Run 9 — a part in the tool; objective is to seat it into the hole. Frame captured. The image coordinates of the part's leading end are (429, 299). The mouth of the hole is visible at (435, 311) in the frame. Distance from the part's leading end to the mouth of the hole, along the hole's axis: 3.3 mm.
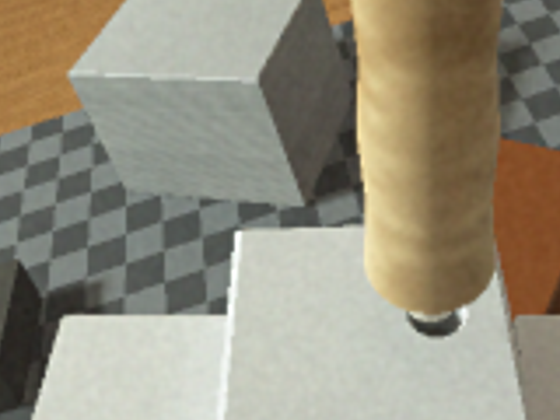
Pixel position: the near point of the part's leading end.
(428, 323)
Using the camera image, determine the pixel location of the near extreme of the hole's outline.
(435, 335)
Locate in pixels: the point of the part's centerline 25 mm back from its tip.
(427, 40)
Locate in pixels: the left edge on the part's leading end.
(402, 297)
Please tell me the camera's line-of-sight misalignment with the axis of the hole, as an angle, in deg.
39°
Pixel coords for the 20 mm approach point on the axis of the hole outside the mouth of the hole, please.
(444, 117)
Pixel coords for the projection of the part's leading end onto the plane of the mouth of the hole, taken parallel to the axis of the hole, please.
(428, 328)
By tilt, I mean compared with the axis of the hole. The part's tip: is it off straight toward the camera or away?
Away, by 2°.
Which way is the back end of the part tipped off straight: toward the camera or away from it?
The back end is tipped toward the camera.
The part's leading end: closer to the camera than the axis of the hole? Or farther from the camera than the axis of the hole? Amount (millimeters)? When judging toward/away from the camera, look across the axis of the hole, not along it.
closer, 1.6 mm
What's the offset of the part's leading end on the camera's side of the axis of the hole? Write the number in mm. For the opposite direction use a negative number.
1.6
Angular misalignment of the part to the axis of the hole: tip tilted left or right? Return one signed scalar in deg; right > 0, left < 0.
2
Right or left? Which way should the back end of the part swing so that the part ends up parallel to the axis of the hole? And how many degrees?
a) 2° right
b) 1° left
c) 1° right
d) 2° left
a
